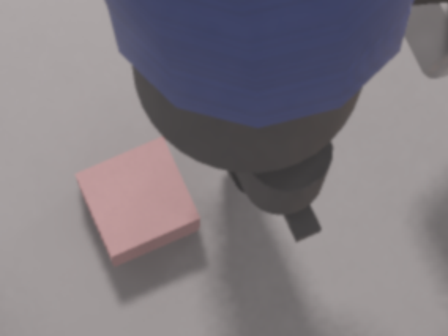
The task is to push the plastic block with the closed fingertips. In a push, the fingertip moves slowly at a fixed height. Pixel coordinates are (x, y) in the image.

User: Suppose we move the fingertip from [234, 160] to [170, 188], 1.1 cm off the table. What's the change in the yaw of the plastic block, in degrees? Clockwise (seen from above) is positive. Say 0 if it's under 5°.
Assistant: 0
